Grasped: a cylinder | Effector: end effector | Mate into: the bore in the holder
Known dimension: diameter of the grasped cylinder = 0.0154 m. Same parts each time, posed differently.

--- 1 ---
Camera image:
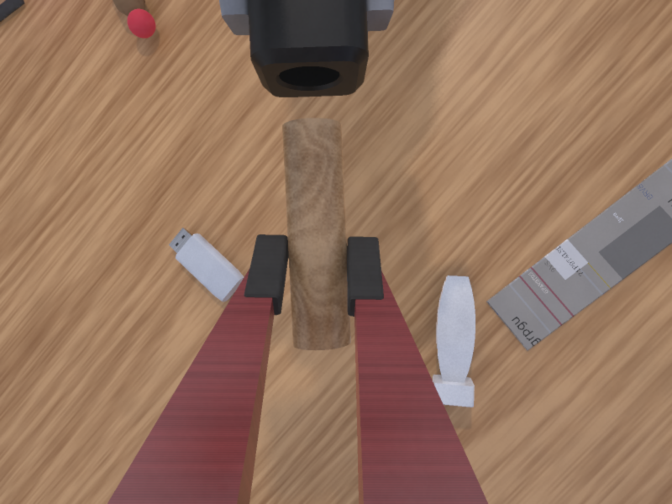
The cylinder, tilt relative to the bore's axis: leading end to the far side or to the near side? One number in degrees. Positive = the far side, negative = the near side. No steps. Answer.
0
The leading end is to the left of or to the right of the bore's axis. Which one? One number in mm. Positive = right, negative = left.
0.0

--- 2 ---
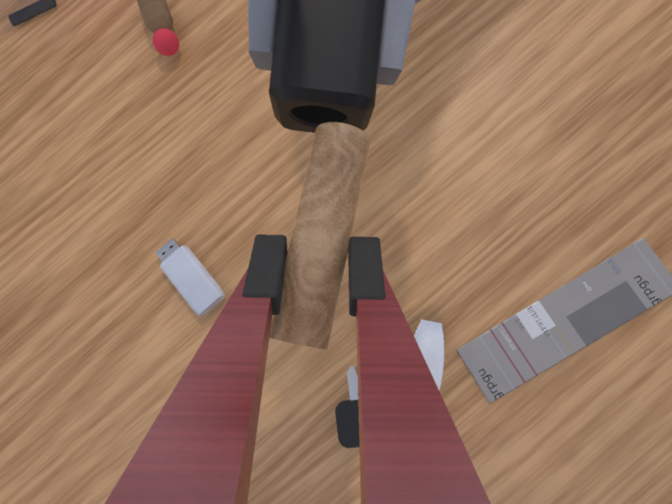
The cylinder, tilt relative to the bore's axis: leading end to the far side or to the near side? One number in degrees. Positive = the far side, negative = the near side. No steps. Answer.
7
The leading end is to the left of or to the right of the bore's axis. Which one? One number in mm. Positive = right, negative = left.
7.3

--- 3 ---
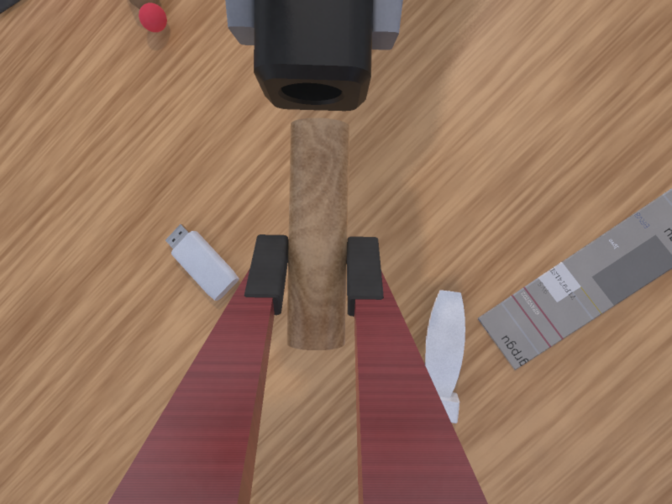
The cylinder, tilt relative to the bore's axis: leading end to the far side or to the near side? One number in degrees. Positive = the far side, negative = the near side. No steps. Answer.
0
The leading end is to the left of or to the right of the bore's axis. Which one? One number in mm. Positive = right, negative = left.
2.4

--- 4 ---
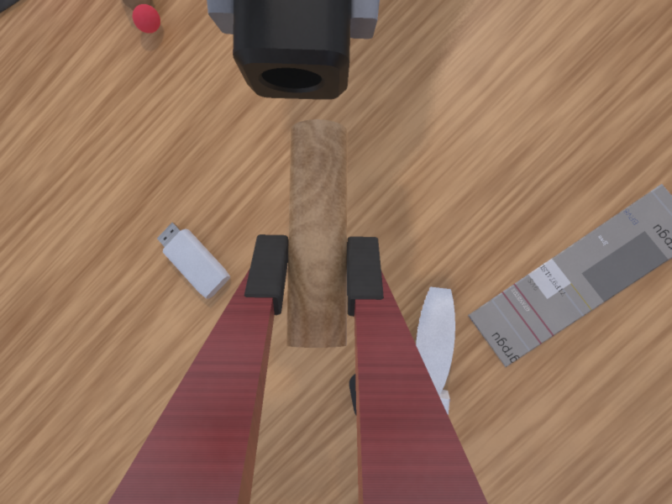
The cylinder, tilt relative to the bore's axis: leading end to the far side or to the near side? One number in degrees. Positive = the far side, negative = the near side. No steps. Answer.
8
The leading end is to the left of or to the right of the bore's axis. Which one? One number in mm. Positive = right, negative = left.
7.4

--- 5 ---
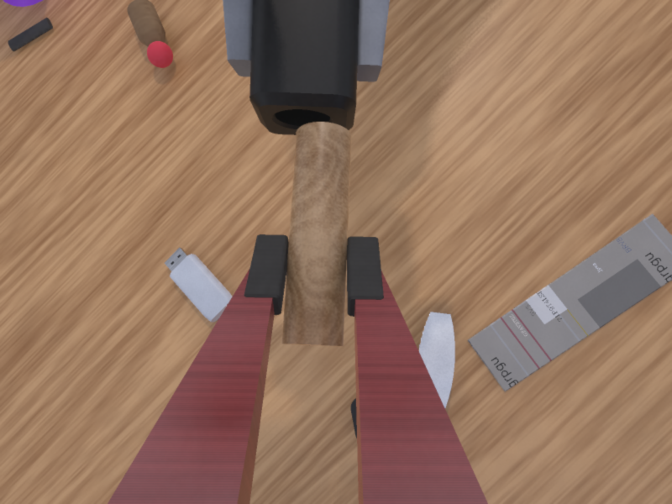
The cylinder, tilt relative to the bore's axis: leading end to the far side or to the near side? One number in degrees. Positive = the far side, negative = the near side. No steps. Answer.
10
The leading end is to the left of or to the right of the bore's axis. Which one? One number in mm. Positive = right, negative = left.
6.1

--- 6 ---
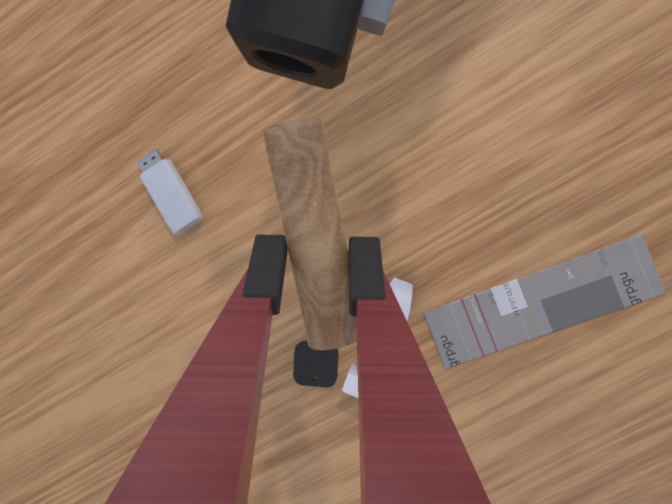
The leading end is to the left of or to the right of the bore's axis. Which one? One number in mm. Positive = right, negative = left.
5.2

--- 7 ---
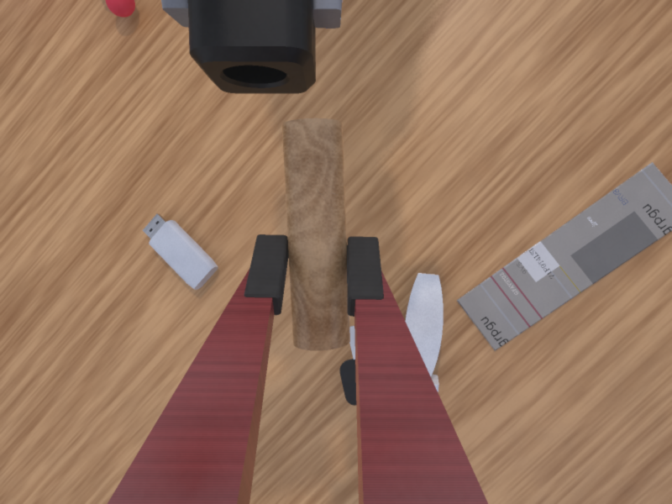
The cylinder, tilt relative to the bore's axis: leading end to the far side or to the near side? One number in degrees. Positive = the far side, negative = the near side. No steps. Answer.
-2
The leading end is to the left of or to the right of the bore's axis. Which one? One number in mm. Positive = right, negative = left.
14.1
